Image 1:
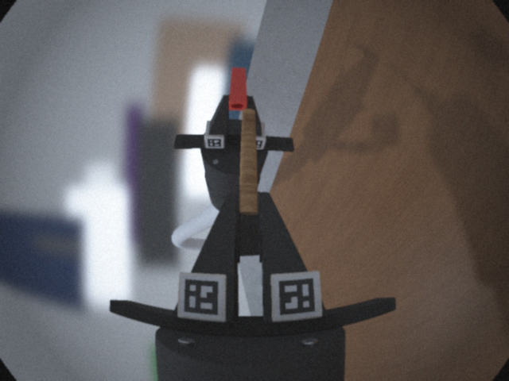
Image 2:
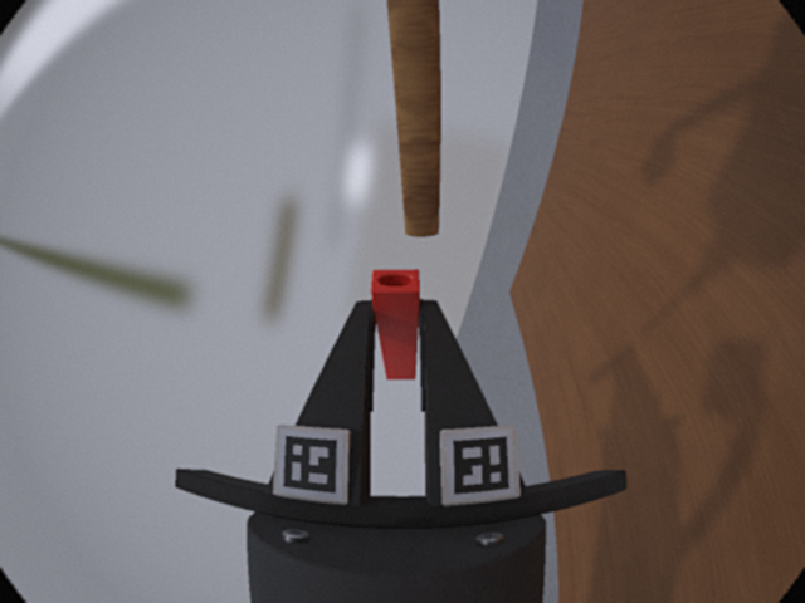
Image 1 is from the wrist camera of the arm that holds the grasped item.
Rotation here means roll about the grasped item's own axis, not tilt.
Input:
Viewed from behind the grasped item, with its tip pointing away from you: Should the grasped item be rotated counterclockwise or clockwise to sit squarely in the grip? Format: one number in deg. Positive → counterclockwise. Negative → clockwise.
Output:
+9

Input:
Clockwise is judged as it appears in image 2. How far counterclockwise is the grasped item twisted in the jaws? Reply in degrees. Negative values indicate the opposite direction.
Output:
-9

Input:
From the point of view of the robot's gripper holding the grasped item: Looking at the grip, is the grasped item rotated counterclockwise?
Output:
No
